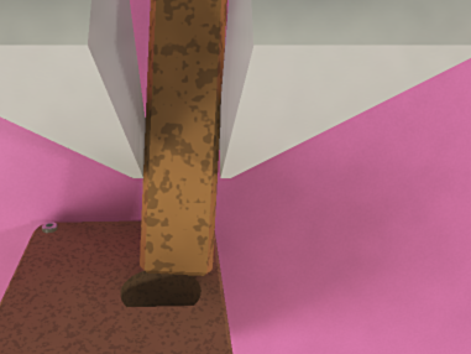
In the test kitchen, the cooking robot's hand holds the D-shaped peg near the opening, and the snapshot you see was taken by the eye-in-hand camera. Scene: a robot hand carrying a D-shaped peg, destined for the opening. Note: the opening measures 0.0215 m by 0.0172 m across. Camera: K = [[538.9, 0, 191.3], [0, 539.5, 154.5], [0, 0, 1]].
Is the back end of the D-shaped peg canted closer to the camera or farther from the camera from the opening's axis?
farther

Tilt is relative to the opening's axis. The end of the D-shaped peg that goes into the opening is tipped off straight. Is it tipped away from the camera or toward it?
toward

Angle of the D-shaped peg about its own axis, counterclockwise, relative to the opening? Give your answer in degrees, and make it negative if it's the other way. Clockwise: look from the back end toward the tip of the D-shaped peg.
-2

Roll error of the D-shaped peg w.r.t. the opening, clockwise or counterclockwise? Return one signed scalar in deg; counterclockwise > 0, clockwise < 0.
-2

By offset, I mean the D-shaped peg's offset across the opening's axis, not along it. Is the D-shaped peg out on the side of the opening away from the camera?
Yes

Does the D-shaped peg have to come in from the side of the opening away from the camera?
Yes

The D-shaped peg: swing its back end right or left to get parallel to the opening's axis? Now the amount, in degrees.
left, 4°

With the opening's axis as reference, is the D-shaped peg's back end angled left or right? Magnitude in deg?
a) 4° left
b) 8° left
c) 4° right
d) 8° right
c
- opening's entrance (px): (160, 291)
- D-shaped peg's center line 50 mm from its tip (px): (184, 83)
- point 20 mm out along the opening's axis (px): (159, 224)
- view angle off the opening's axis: 54°
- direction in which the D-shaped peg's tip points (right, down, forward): [-0.05, 0.99, 0.10]
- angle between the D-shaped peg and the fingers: 62°
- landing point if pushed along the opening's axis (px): (176, 280)
